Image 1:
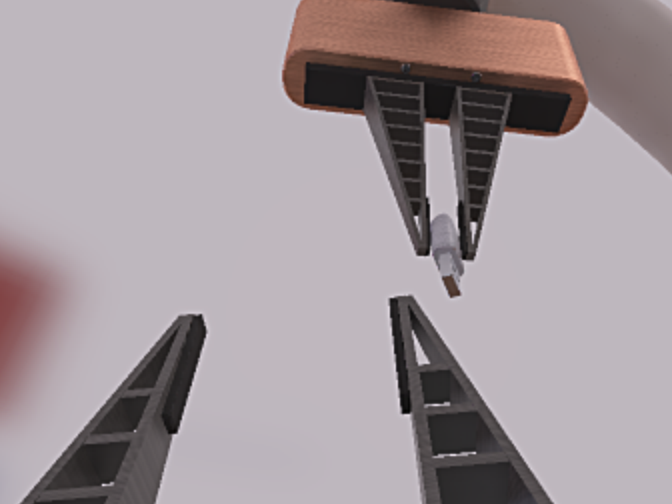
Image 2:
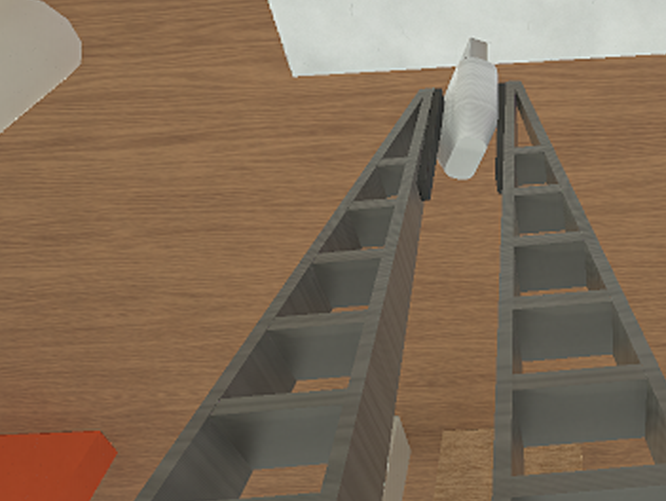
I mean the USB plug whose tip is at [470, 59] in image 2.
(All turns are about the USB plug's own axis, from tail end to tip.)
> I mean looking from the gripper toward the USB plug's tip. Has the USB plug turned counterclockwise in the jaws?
no
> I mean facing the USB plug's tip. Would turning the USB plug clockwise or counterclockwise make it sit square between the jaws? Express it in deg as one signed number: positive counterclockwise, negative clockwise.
-28
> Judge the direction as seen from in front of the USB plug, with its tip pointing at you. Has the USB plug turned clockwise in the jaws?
no
